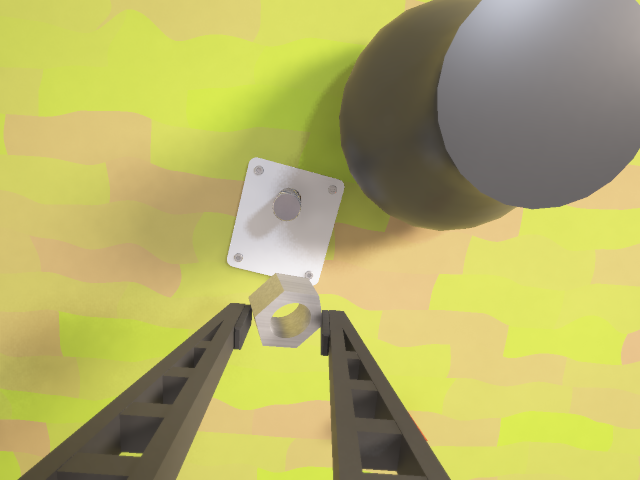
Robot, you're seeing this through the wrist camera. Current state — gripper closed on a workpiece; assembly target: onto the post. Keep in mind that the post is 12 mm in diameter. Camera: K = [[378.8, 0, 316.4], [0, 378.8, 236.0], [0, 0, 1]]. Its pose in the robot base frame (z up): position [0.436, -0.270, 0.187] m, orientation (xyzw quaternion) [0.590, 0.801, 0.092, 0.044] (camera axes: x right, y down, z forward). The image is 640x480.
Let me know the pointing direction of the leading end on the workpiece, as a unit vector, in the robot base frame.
[-0.15, -0.37, -0.92]
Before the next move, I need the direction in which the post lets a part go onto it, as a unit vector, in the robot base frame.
[0.00, 0.00, -1.00]
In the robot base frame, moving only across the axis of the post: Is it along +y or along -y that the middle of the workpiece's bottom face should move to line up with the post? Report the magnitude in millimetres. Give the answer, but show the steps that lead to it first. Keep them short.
Move right ≈ 0.3 mm, along [-0.30, 0.95, 0.00]
Move toward the bottom of the picture ≈ -24.4 mm, along [0.95, 0.30, 0.00]
y: 0.3 × 0.95 + -24.4 × 0.3 = -7.0 mm
Answer: 7.0 mm -y
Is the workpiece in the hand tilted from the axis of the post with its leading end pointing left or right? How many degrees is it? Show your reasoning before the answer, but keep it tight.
Leading end at x=281, y=300
10 mm back along its center line: x=290, y=320
If it were straight, that would be at x=279, y=313
The difference has a component of 10.5 px right
At about 3.45 px/mm, that's 10.5 / 3.45 = 3.0 mm
Its tail end leans asin(3.0 / 10) = 17° that way, so its leading end points left
Answer: 17° left
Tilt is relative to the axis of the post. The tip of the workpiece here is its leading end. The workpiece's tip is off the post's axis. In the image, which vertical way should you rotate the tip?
Down
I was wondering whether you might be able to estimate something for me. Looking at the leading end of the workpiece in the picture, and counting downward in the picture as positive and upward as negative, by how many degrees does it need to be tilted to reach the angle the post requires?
+15°
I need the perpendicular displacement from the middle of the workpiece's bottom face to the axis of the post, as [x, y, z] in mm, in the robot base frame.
[-23.3, -7.0, 0.0]
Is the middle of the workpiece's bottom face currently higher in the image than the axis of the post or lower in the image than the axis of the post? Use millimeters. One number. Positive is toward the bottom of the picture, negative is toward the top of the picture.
24.4
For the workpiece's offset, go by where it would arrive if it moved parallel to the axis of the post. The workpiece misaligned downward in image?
Yes
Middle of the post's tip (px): x=286, y=207
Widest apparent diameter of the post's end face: 28 px
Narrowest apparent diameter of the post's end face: 28 px
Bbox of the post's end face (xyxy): [272, 193, 300, 221]
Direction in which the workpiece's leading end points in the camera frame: [-0.34, -0.43, 0.84]
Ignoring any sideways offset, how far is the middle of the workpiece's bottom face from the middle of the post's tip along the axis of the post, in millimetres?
Unclear when looking along the axis: about 36 to 52 mm. A side view would settle it.
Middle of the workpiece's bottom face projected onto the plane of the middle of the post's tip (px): x=287, y=264
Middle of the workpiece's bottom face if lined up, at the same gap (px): x=281, y=224
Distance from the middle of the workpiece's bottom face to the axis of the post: 24.4 mm
